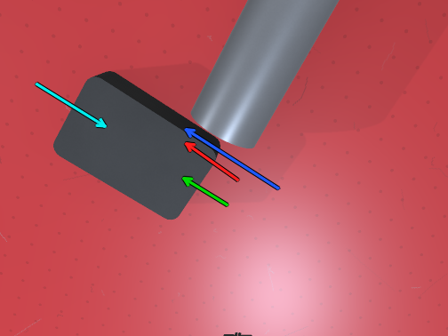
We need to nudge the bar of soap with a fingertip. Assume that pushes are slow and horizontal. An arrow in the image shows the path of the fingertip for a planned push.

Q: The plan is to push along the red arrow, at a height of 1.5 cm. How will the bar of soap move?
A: It slides, and turns counterclockwise by about 15° (seen from above).
